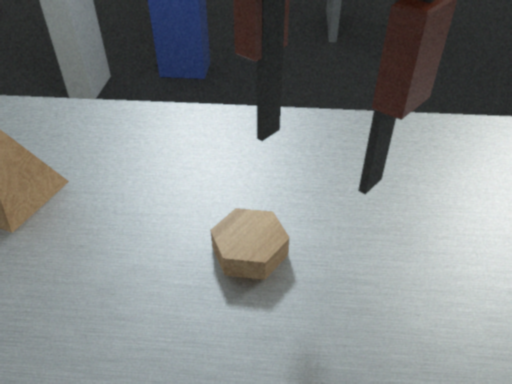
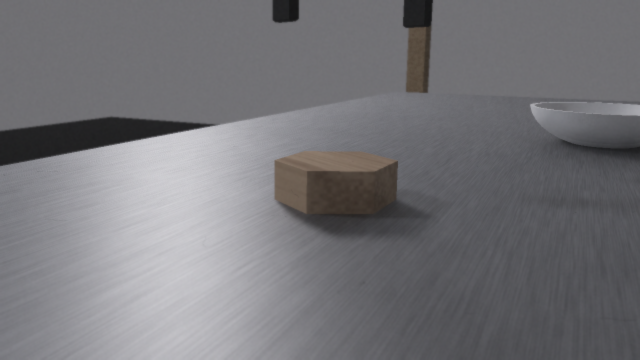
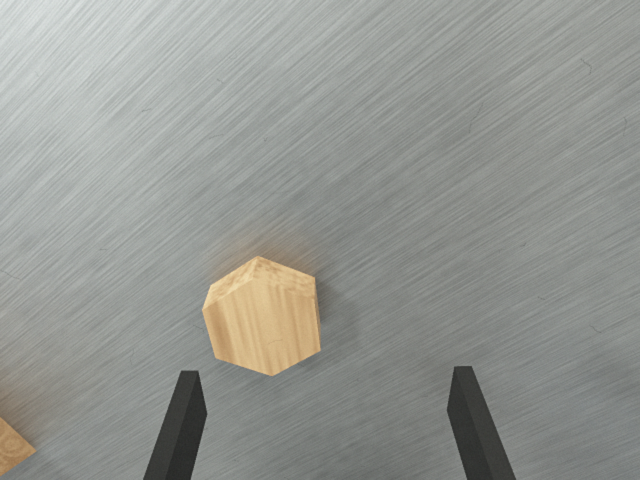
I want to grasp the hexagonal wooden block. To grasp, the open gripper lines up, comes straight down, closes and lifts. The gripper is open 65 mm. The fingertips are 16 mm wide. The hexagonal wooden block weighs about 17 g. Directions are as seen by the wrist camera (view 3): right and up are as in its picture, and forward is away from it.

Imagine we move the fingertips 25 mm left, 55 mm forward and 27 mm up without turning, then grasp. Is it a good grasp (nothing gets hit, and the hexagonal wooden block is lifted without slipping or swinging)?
No.

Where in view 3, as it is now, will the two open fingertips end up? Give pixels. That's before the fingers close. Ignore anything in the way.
(175, 271) and (343, 268)

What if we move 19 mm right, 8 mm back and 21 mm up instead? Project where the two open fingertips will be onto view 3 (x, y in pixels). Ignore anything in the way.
(270, 315) and (533, 310)

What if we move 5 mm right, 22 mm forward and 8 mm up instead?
(236, 342) and (443, 339)

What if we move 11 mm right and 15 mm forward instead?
(254, 373) and (473, 369)
